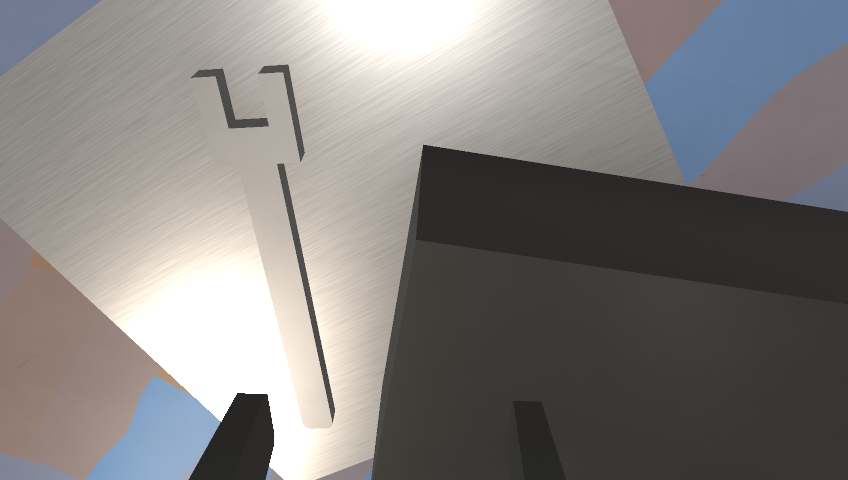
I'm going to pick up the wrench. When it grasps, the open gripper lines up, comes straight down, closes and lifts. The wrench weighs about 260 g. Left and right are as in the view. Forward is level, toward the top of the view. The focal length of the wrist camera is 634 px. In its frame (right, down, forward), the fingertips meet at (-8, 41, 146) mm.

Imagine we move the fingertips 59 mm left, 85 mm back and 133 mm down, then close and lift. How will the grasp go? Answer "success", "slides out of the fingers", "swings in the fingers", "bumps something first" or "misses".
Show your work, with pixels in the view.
Open fingertips: (235, 323) and (349, 326)
Their height above the table: 6 mm
Way in: clear.
The fingers overlap it by 3 mm from their tips.
Width at the pads: 16 mm
Once gripped, the pads press on it head-on.
Weight: about 260 g
Center of mass: (283, 261), 36 mm horizontally from the middle of where it's gripped
The pads can hold that.
Answer: success

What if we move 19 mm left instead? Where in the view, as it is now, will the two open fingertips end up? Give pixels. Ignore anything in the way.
(190, 413) and (427, 419)

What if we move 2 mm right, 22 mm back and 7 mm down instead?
(296, 452) and (509, 458)

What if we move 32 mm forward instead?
(251, 305) and (520, 312)

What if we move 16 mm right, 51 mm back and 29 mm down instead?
(364, 458) and (541, 464)

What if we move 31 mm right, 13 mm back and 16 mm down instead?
(407, 405) and (617, 411)

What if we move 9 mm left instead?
(233, 414) and (470, 421)
